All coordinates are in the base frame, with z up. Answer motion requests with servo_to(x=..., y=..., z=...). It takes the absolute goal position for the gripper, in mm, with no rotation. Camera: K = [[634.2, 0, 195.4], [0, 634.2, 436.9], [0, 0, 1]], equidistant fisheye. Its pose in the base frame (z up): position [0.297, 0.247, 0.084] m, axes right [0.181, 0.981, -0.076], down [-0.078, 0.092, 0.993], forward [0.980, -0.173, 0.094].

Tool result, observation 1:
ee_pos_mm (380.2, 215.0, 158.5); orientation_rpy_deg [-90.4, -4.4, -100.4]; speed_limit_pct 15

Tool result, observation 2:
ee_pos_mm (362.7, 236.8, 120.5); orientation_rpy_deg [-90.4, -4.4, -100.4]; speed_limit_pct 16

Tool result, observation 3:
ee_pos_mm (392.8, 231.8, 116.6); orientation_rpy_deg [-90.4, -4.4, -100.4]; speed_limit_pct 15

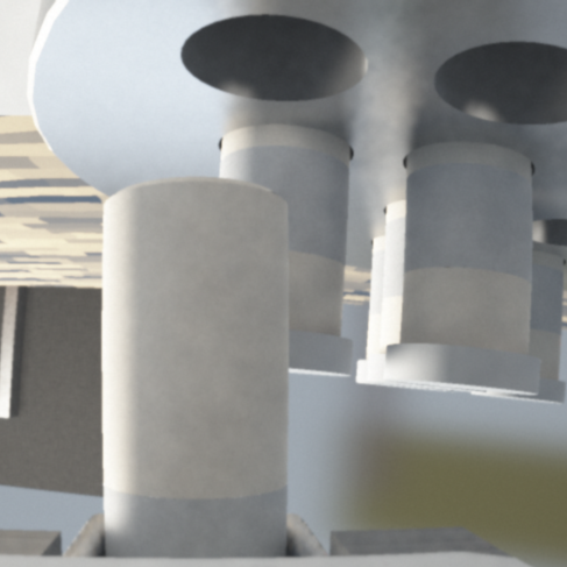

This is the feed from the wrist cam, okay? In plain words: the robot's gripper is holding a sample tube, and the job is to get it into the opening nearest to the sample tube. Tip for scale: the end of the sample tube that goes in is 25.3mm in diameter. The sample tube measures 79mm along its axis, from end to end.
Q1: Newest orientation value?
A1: [-90.4, -4.4, -100.4]

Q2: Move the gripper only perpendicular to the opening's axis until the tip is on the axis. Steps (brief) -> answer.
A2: Now at (392.8, 231.8, 116.6)
Move by (-0.3, 9.8, 0.0)
x: 392.8 - 0.3 = 392.5
y: 231.8 + 9.8 = 241.6
z: 116.6 + 0.0 = 116.6
Final answer: servo_to(x=392.5, y=241.6, z=116.6)

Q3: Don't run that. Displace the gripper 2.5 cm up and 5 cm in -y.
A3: servo_to(x=392.8, y=181.8, z=141.6)

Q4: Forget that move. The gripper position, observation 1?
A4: (380.2, 215.0, 158.5)
